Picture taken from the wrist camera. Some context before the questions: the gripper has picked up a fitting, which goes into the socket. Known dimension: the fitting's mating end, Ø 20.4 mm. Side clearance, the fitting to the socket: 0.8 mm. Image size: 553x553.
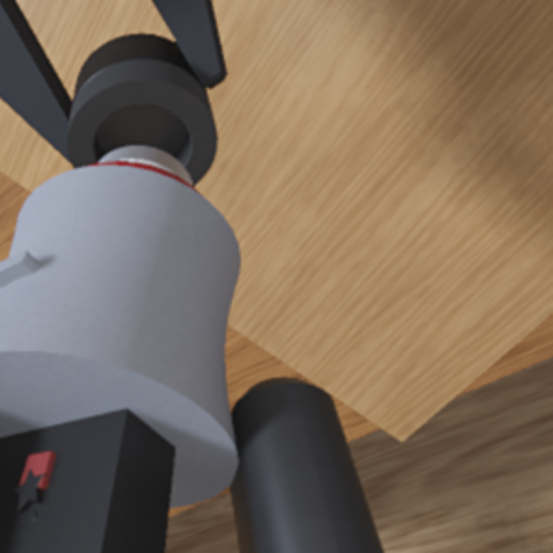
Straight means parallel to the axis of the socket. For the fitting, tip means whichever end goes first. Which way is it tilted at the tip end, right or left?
right
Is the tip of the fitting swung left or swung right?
It's swung right.
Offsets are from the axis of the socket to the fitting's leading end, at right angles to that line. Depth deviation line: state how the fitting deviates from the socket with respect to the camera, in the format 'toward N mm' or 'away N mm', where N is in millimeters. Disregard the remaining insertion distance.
toward 1.8 mm
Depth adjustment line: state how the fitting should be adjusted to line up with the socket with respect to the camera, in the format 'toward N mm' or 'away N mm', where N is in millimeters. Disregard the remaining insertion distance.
away 1.8 mm
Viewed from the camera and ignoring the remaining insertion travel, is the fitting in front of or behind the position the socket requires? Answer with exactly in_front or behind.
in_front
